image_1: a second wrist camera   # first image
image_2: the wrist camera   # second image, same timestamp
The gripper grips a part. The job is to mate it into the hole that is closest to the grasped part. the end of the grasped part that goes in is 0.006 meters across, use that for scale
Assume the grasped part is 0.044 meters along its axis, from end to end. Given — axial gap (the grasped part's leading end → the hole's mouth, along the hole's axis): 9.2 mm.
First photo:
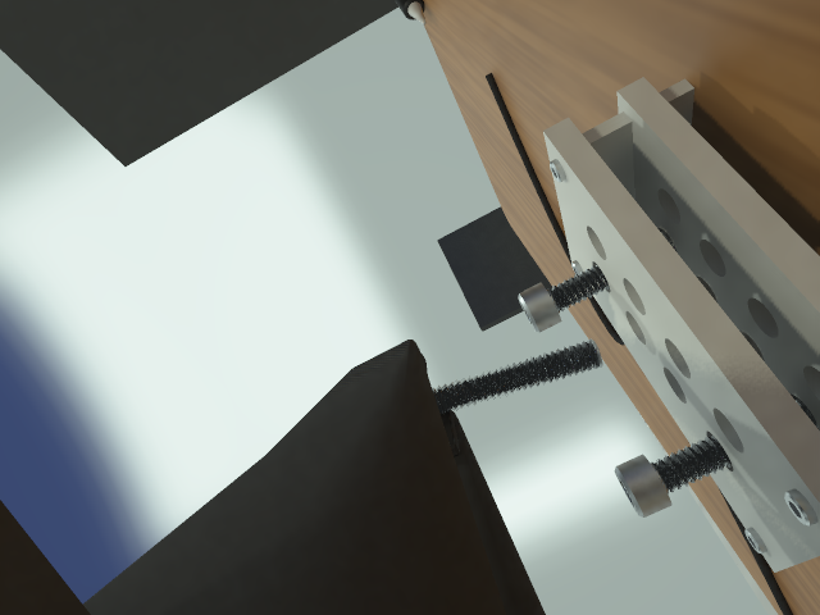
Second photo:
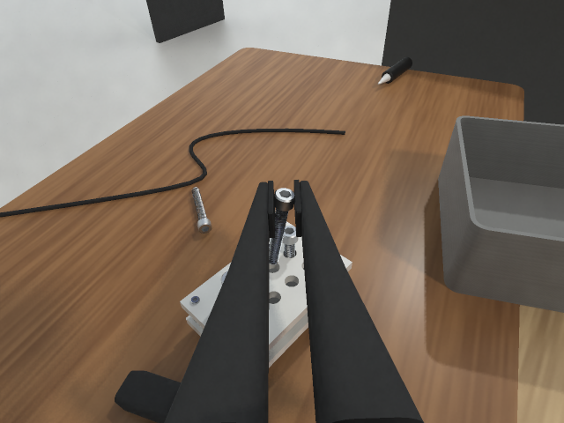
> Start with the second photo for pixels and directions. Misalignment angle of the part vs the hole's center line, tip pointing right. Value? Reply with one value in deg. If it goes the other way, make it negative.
-9.9
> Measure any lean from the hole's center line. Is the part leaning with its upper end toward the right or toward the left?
Its upper end is leaning toward the right.
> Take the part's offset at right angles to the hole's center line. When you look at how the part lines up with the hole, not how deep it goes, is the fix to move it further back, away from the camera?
Yes
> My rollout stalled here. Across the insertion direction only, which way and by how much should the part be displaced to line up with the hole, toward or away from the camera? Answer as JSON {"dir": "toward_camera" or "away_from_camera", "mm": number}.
{"dir": "away_from_camera", "mm": 3.1}
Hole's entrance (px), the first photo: (635, 327)
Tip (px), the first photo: (597, 352)
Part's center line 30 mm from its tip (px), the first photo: (448, 397)
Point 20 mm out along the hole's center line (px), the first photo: (542, 372)
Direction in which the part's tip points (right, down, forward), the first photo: [0.95, -0.30, -0.08]
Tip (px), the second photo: (272, 260)
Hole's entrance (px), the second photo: (272, 267)
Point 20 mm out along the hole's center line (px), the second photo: (270, 241)
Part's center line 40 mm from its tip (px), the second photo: (283, 200)
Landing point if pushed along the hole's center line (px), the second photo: (273, 272)
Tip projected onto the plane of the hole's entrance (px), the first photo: (641, 331)
